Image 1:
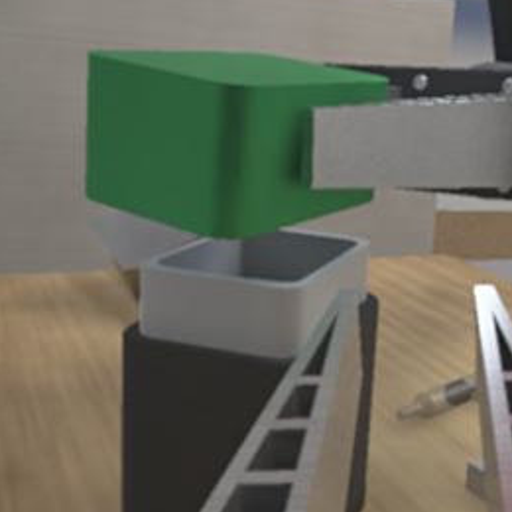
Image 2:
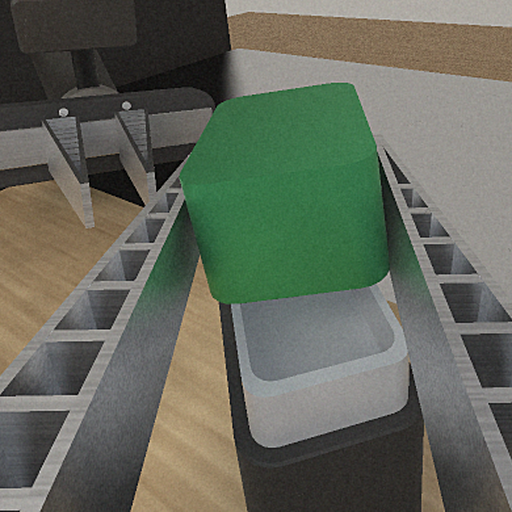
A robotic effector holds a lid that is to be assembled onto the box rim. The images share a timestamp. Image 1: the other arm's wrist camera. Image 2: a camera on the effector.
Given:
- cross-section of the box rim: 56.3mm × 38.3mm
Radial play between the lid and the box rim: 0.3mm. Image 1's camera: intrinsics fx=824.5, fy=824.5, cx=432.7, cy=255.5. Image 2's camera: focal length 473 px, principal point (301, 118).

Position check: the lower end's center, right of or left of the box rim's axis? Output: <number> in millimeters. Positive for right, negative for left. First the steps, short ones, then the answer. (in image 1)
Lower end at (241, 197), box rim at (266, 251)
Gap along the axis ≈ 14.4 mm
Pushed straight on, it lands at (239, 258)
Its miss has a component of 26.9 px left
Scale that way ≈ 4.31 px/mm
Offset = 26.9 / 4.31 = 6.2 mm
=> -6.2

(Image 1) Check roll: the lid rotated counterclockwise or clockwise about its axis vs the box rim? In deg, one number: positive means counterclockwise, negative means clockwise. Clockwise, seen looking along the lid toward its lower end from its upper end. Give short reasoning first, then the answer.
Across its lower end, its midline runs from (172, 176) to (316, 218)
Matched to the box rim, that would run from (159, 180) to (327, 214)
So it's rolled about 14° clockwise
=> -14

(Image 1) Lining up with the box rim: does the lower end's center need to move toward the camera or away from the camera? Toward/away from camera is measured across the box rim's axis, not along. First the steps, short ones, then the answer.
Image 1: lower end at (241, 197), box rim at (266, 251)
Image 2: lower end at (299, 222), box rim at (303, 289)
Let g be the gap along the axis, d the offset away from image 1's camera, and s the offset to the right in image 1
s ≈ -6.3 mm
In image 1 it looks 12.2 mm out along the axis: 0.97 g + 0.24 d = 12.2
In image 2 it looks 17.4 mm out along the axis: 0.75 g - 0.55 d - 0.37 s = 17.4
Solving: g = 14.5 mm, d = -7.7 mm
=> Away

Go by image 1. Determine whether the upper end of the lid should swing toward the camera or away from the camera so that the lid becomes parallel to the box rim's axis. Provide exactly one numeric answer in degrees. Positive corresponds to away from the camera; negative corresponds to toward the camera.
5
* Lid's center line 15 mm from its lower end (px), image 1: (246, 132)
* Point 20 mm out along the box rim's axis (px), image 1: (270, 169)
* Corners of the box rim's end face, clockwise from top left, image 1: (129, 265), (243, 222), (375, 240), (297, 290)
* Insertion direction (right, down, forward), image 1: [-0.09, 0.97, 0.23]
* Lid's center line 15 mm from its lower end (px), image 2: (291, 173)
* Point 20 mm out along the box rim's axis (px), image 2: (297, 226)
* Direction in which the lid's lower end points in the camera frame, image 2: [0.16, 0.93, 0.33]
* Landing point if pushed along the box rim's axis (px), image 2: (303, 265)
